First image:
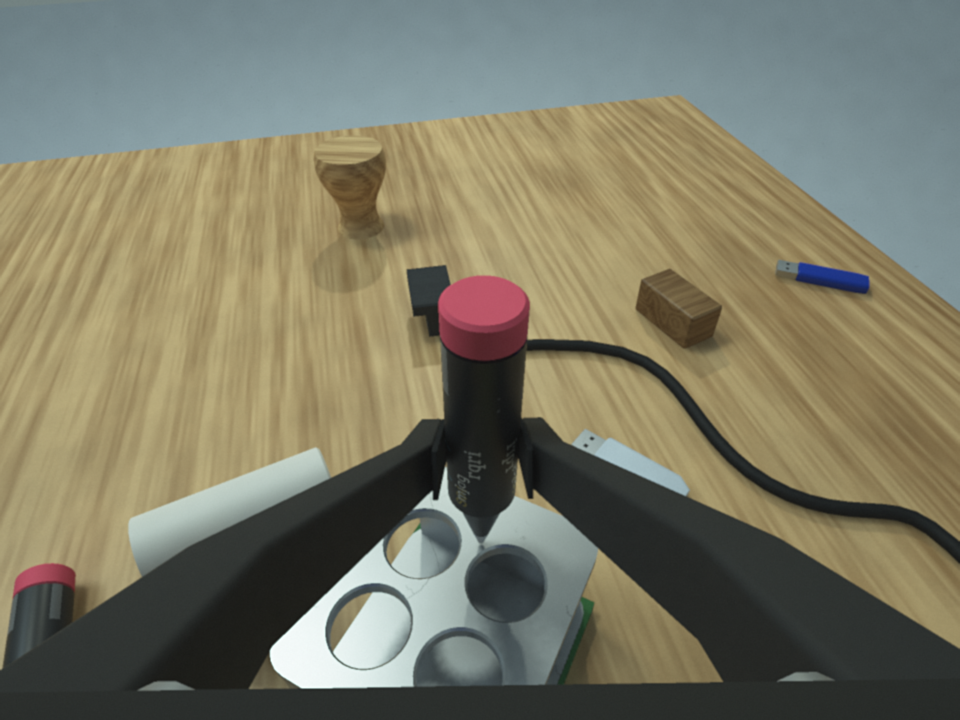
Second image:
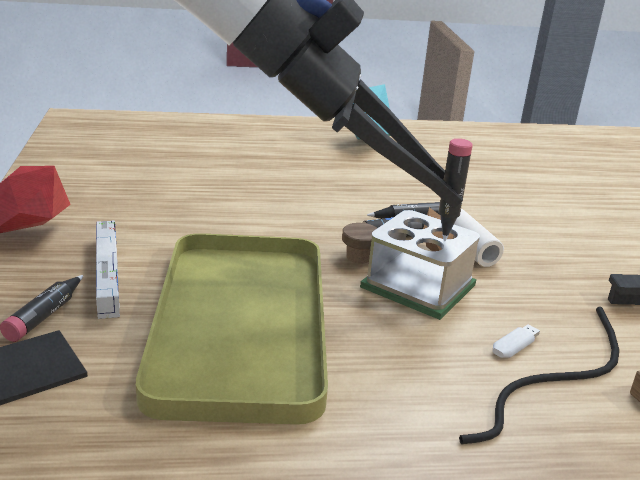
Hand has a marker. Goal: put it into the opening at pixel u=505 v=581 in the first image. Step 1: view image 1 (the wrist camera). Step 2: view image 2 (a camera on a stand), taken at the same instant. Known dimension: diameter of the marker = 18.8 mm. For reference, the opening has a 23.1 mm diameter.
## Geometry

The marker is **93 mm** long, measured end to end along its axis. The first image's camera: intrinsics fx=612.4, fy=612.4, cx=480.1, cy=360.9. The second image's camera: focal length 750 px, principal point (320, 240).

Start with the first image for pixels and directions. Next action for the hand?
Shift the marker 7.6 mm right and 12.5 mm to the near side. Then guide it straight in.
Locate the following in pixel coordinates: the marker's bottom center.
(480, 540)
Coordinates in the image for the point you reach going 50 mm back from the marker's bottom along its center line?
(482, 435)
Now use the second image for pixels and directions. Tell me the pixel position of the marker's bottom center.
(444, 241)
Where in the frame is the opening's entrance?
(429, 244)
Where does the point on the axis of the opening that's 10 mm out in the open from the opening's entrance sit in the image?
(431, 234)
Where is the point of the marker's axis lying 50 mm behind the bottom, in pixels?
(453, 189)
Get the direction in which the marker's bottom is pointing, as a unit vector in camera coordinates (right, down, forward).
[-0.07, 0.87, 0.49]
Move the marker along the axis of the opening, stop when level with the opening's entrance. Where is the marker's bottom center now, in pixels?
(444, 242)
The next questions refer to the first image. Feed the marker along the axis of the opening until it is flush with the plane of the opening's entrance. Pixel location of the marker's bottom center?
(480, 543)
